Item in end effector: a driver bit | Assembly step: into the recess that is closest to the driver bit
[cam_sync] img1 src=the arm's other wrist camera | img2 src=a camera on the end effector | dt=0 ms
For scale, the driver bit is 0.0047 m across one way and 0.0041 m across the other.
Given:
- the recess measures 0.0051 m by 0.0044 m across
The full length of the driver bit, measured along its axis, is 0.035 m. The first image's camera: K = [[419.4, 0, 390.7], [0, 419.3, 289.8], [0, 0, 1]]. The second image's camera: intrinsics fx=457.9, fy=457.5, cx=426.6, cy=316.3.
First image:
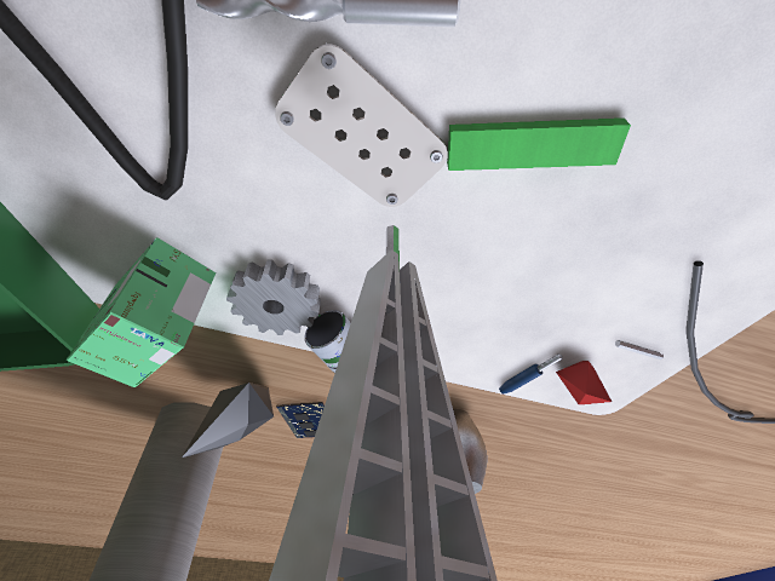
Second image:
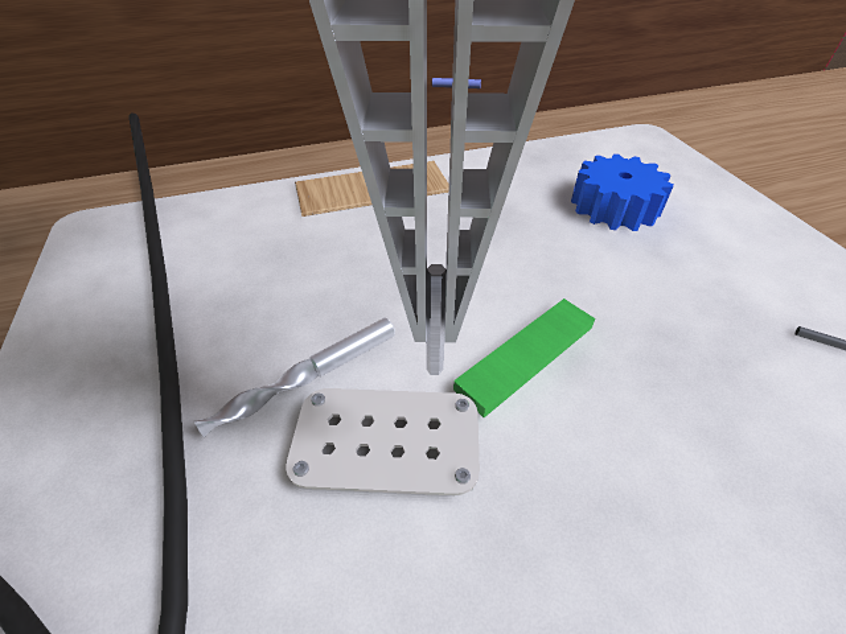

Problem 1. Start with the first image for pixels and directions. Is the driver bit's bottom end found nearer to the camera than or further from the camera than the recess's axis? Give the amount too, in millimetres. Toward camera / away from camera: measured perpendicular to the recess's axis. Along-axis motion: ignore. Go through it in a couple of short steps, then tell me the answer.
The first image: tip at (392, 230), recess at (386, 172)
The second image: tip at (434, 369), recess at (432, 452)
Let g be the gap along the axis, d the offset away from the first image's camera, and s the offset to the right in the first image
s ≈ 2.2 mm
In the first image it looks 18.5 mm out along the axis: 0.49 g + 0.87 d - 0.01 s = 18.5
In the second image it looks 21.6 mm out along the axis: 0.45 g - 0.69 d + 0.57 s = 21.6
Solving: g = 41.8 mm, d = -2.2 mm
Answer: 2.2 mm nearer
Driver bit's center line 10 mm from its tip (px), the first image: (392, 249)
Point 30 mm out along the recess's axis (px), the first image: (385, 215)
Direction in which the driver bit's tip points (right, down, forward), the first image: [0.00, -0.71, 0.70]
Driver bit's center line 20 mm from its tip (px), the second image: (435, 318)
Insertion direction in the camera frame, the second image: [0.00, 0.69, 0.73]
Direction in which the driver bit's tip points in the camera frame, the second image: [0.00, 0.69, 0.73]
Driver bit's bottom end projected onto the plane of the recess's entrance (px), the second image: (433, 444)
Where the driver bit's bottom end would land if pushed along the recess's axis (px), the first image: (392, 167)
